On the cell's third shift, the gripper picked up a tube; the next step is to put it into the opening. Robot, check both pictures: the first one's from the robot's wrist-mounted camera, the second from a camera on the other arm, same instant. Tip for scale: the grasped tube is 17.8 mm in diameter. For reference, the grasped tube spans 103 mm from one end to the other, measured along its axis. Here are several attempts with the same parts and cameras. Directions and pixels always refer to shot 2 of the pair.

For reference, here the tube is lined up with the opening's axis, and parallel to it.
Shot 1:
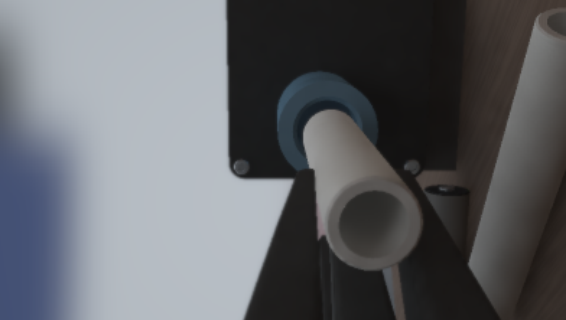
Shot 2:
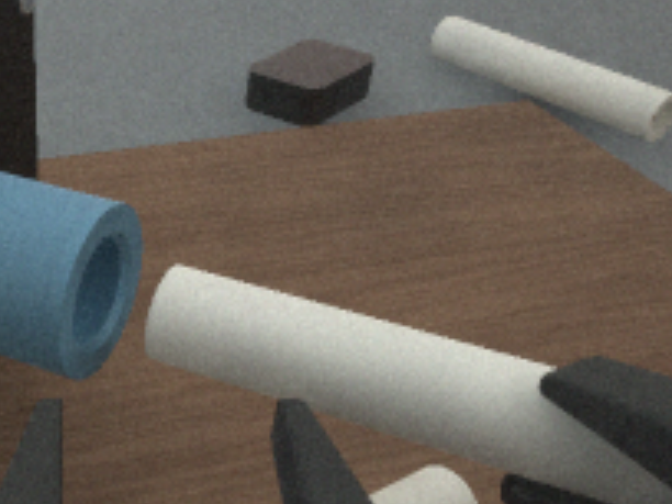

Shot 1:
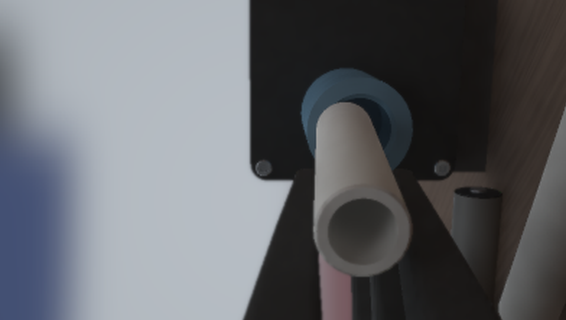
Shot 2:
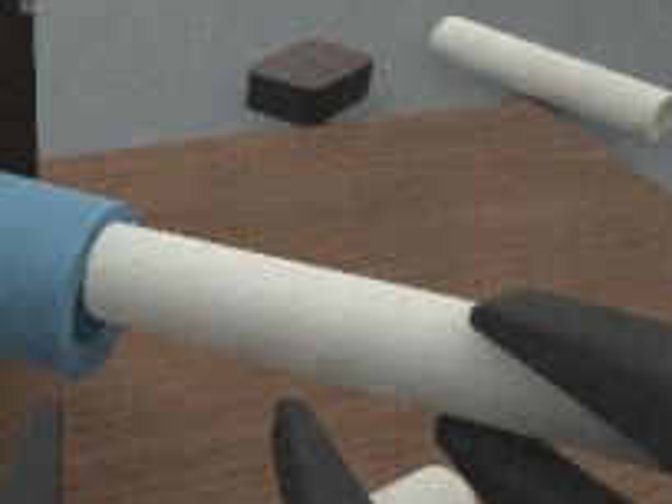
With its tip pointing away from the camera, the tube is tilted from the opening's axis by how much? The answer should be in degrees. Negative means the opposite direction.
4
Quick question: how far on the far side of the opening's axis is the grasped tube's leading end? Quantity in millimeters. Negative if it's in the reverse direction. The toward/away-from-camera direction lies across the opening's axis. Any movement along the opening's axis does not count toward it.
-3
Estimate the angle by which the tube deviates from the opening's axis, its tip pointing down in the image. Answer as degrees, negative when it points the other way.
2
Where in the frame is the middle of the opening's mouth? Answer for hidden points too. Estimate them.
[103, 294]
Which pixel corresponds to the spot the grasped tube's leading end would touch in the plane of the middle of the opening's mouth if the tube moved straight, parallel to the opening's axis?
[104, 269]

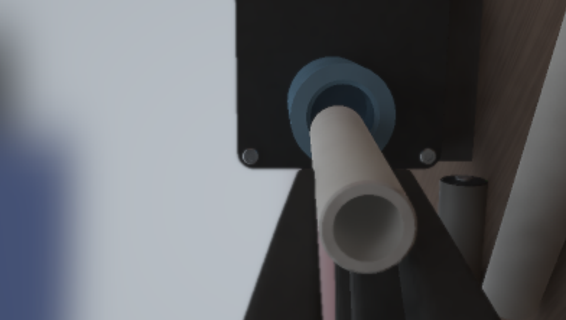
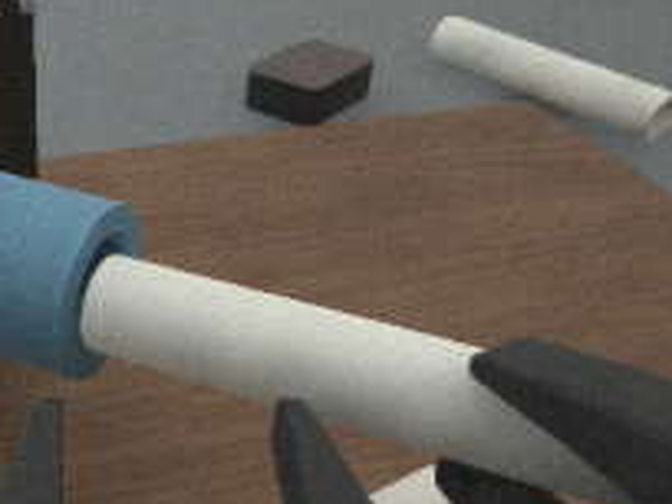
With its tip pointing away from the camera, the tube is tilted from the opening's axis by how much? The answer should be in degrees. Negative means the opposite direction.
2
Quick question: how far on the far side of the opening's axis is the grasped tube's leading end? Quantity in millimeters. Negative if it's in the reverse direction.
-5
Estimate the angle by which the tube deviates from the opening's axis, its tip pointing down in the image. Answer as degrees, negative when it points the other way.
1
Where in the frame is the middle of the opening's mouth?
[103, 294]
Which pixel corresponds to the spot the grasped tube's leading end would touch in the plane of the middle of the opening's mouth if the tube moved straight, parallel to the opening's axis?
[90, 298]
